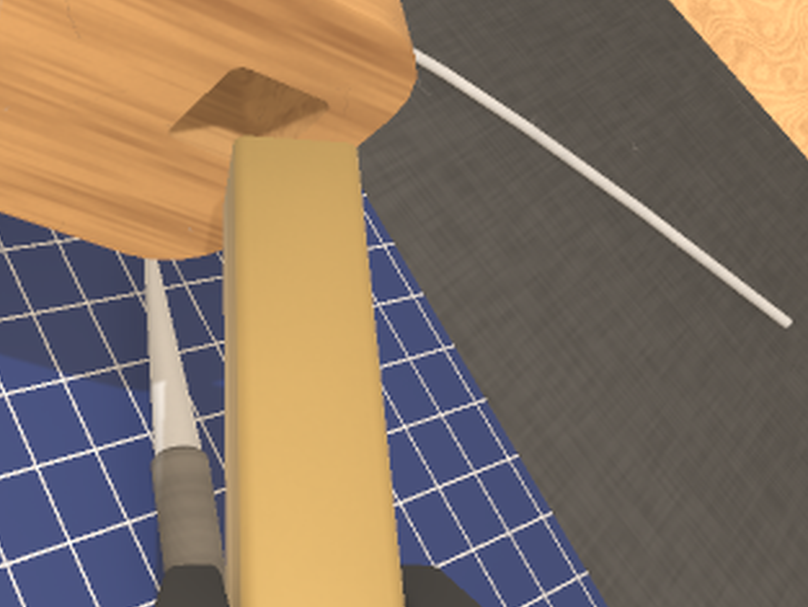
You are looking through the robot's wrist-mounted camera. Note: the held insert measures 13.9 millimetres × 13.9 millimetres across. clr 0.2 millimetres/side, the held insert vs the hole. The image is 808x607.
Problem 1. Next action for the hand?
Tilt the held insert's tail end 5° right and 6° farther from the camera, pivoting on its leading end. Twist it 31° clockwise, as seen from its tail end. Move the held insert 3.4 mm left and 3.2 mm closer to the camera. Then slide it straight in.
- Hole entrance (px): (248, 120)
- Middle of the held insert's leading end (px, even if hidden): (288, 177)
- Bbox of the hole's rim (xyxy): [163, 63, 335, 171]
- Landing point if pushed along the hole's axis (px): (280, 132)
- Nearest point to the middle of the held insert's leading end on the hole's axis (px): (255, 165)
